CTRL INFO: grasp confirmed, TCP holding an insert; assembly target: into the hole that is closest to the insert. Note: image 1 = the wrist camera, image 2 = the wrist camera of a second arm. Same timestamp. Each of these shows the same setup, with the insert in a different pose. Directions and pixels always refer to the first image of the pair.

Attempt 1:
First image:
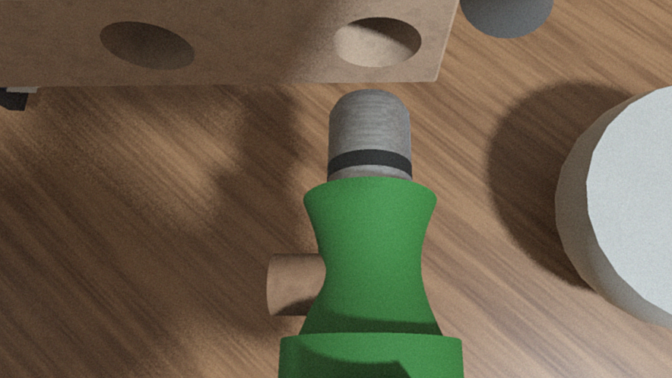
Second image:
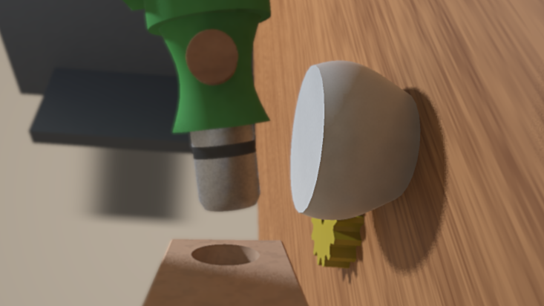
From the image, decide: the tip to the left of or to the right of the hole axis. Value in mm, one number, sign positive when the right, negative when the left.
-1
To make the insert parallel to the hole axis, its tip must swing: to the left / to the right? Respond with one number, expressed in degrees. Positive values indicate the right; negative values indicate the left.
+0.1
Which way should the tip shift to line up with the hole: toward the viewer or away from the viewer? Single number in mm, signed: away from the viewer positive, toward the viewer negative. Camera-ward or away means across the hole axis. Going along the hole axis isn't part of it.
-1
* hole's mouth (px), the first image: (376, 44)
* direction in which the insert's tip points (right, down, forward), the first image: [0.01, -0.93, 0.36]

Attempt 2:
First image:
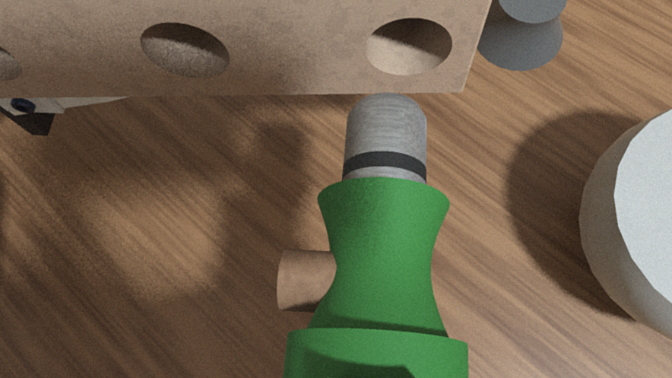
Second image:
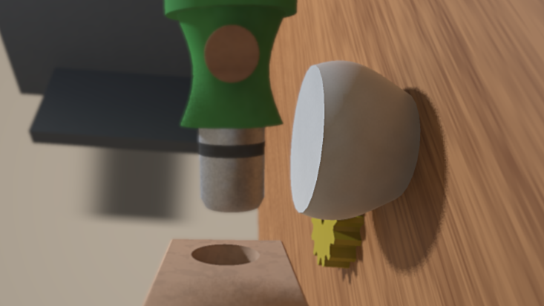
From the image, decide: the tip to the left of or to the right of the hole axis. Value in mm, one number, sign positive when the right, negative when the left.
-4
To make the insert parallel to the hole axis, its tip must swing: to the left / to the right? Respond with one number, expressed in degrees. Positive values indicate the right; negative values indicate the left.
-3.1
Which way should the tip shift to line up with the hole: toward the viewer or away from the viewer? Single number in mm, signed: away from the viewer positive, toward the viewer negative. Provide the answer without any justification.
-1
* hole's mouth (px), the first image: (408, 48)
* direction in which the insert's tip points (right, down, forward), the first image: [0.07, -0.92, 0.38]

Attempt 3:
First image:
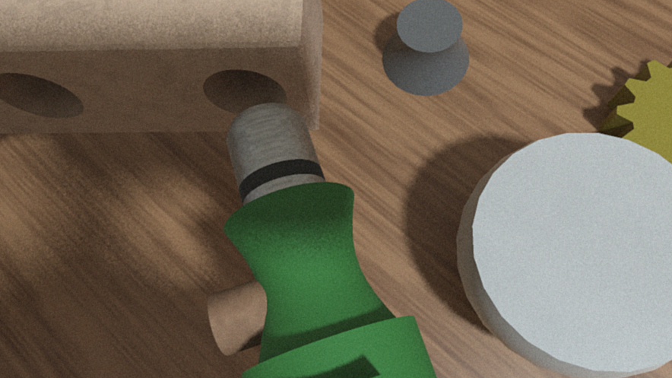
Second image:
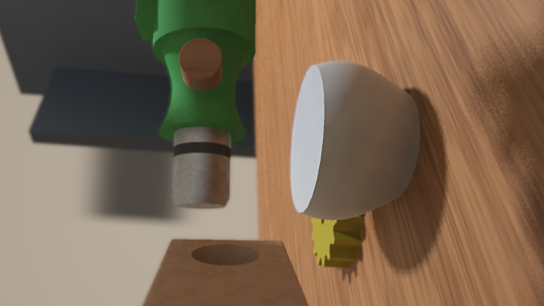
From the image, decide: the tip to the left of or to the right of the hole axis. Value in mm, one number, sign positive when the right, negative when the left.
+4
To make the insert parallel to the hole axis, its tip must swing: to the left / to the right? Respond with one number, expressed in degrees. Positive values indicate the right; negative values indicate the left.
+18.0
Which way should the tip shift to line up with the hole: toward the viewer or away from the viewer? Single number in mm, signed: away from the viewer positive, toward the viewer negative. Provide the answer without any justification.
+7
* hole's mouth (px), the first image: (245, 94)
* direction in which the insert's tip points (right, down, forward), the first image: [-0.31, -0.88, 0.35]

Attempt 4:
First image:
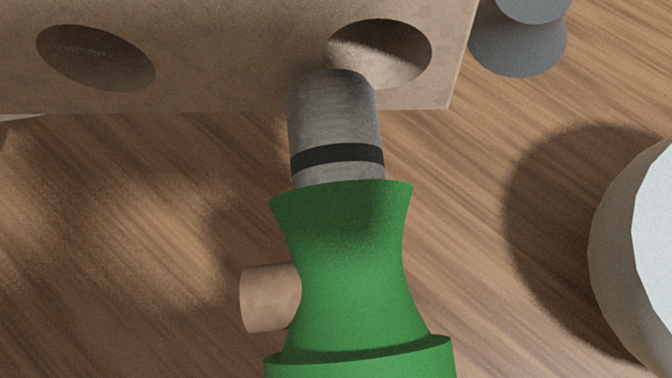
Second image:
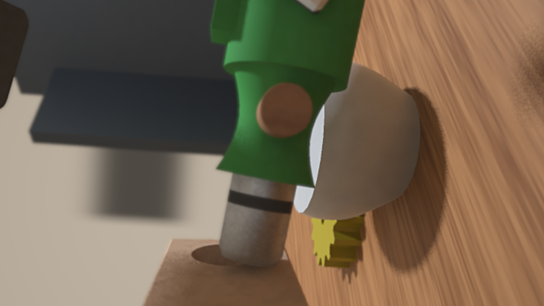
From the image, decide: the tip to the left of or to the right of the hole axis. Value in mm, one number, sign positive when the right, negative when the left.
-7
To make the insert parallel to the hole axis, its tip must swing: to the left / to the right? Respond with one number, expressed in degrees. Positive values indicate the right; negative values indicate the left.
+6.9
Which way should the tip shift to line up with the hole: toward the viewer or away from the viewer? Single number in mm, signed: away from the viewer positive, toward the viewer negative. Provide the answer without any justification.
-5
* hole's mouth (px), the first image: (376, 57)
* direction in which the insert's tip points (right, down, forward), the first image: [-0.11, -0.98, 0.19]

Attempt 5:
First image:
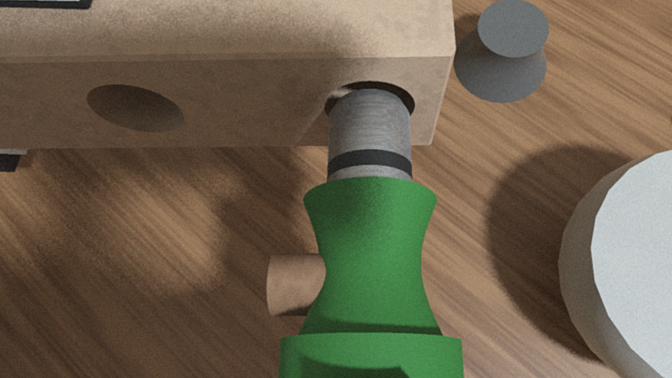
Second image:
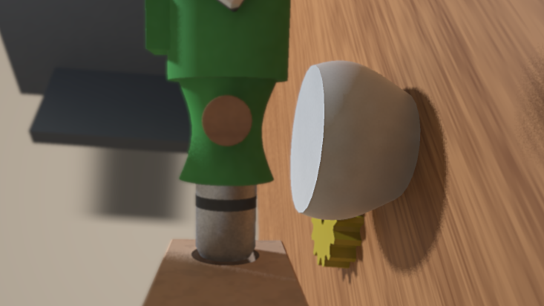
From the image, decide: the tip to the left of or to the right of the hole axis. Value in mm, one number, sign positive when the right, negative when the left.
0
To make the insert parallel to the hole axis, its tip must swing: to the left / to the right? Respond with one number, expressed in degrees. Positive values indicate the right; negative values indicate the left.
0.0
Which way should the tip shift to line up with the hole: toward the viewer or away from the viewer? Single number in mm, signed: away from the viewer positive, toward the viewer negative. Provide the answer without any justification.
0
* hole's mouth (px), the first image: (369, 107)
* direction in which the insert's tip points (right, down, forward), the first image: [0.01, -0.93, 0.36]
